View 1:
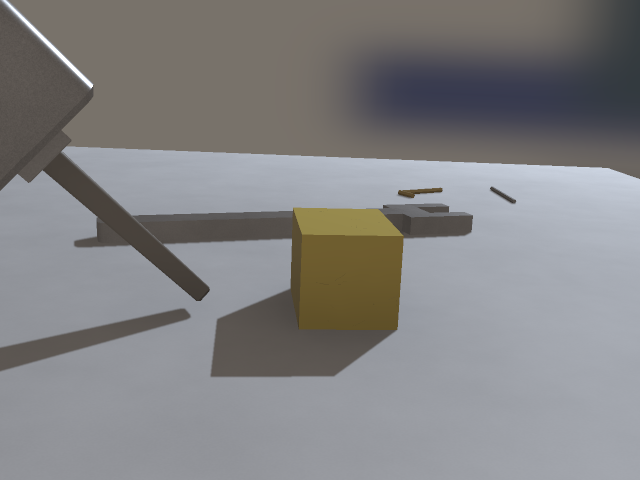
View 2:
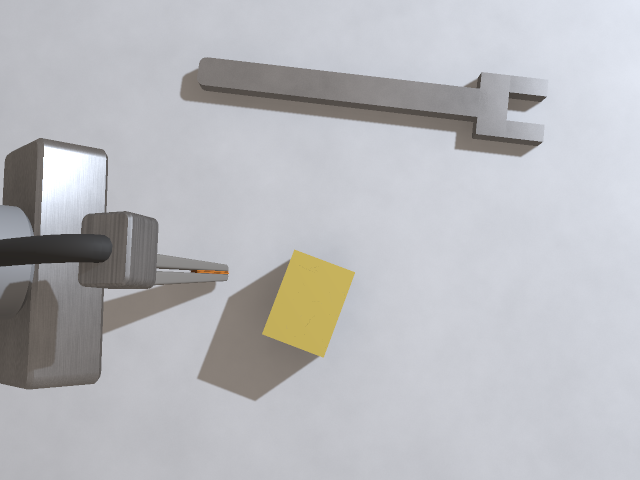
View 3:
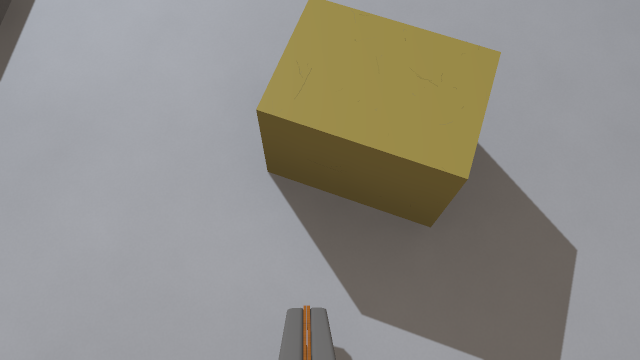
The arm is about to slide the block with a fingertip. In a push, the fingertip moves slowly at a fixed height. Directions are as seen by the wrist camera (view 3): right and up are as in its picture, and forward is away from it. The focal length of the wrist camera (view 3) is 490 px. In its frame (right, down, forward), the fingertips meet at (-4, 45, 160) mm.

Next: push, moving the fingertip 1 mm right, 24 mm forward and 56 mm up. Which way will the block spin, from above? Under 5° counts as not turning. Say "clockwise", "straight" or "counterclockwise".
clockwise

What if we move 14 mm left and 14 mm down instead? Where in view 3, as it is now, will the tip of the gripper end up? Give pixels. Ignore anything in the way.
(263, 358)
